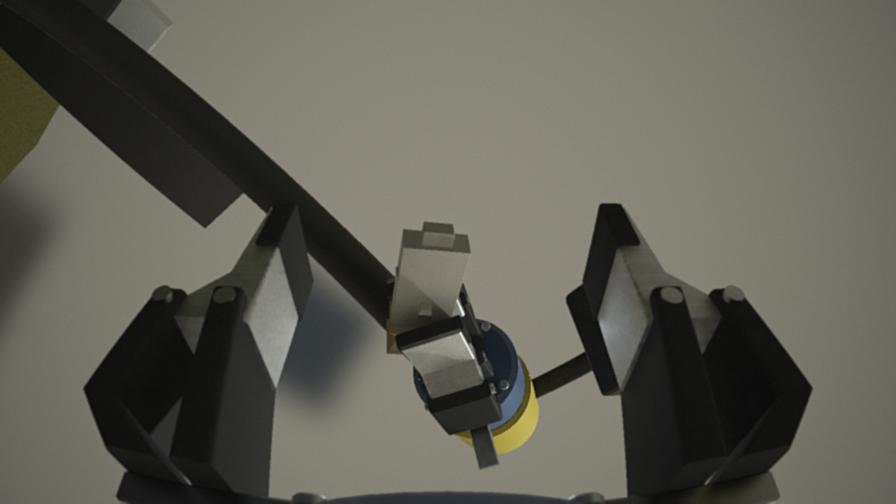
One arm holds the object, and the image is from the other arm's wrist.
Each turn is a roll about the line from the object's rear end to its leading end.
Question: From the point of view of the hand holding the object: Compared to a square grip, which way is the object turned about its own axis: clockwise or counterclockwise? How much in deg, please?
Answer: counterclockwise, 11°
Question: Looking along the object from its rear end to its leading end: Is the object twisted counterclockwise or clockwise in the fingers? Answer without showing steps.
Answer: counterclockwise
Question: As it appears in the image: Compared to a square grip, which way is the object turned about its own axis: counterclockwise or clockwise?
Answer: clockwise
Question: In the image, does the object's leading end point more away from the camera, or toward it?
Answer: toward
